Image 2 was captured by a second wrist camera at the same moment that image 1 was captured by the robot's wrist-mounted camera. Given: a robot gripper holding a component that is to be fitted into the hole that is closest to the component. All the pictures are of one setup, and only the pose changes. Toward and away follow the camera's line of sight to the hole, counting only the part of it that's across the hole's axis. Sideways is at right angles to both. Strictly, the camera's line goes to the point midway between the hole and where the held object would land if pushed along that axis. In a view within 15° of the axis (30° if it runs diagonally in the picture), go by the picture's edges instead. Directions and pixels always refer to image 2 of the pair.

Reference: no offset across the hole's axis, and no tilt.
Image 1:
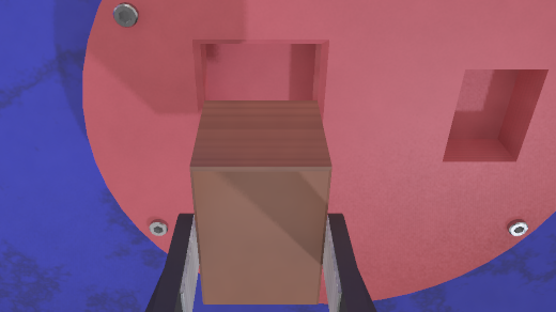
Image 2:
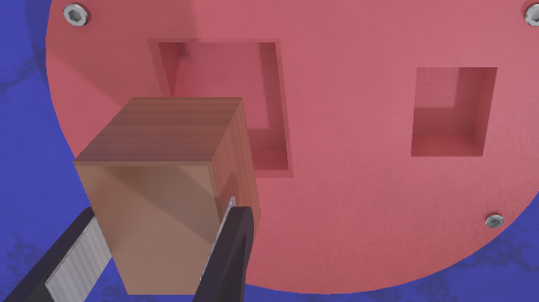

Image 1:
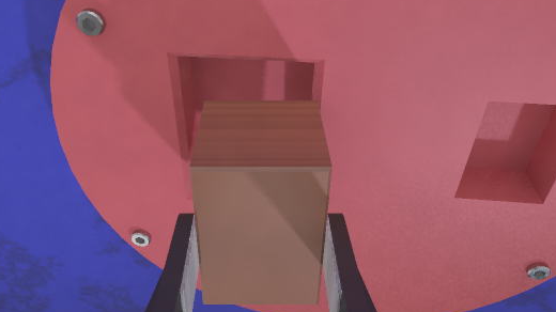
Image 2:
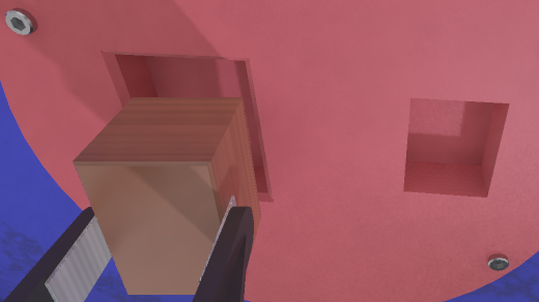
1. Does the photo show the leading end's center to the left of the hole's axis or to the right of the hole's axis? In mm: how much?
5.4 mm right

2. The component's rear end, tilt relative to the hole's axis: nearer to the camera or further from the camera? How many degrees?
7° nearer
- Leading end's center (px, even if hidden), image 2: [203, 160]
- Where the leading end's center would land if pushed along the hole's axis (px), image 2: [214, 142]
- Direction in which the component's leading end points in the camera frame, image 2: [0.00, -0.50, 0.87]

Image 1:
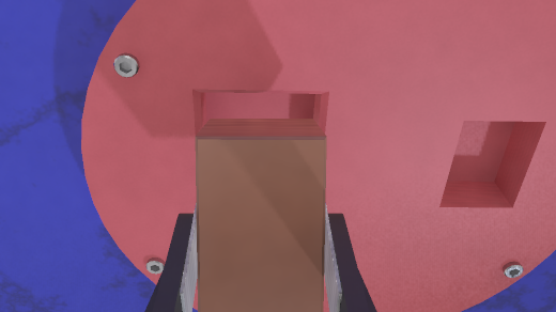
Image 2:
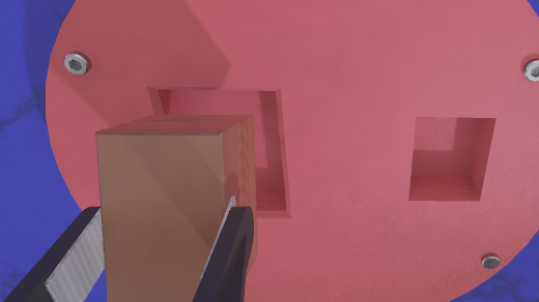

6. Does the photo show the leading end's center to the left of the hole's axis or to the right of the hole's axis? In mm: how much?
1.6 mm left

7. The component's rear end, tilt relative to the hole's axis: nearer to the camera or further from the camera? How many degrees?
21° nearer

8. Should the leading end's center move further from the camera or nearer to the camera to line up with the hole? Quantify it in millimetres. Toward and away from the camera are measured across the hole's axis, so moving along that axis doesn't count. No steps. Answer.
4.4 mm further
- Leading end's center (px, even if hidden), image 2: [207, 185]
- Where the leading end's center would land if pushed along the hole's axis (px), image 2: [225, 147]
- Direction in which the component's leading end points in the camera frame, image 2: [0.01, -0.12, 0.99]
